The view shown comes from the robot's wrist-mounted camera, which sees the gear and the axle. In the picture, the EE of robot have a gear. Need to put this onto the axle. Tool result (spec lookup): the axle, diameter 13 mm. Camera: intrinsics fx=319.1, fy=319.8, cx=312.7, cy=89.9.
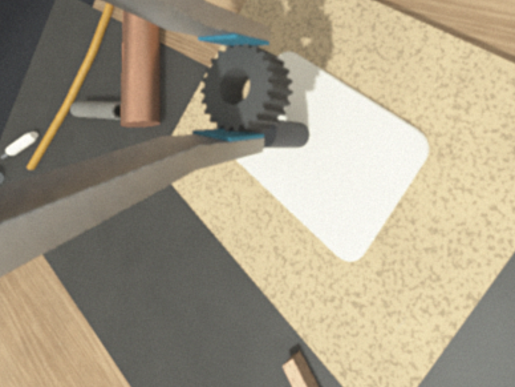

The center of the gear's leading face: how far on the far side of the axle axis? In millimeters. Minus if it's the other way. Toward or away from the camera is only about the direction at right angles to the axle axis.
-1.1
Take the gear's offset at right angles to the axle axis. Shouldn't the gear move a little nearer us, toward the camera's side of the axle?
No
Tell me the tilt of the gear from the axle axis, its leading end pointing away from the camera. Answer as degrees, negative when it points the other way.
0
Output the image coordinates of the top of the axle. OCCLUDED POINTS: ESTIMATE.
[263, 132]
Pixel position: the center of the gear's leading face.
[257, 91]
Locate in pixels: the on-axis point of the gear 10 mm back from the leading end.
[241, 87]
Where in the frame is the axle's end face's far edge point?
[251, 130]
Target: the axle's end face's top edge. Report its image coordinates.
[266, 117]
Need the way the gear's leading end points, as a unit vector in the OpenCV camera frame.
[0.44, 0.16, 0.88]
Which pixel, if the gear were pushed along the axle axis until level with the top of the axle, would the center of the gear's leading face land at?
[272, 95]
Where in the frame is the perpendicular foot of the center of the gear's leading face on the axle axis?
[248, 131]
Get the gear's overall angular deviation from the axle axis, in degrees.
0°
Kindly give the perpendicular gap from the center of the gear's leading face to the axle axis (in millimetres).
16.1 mm
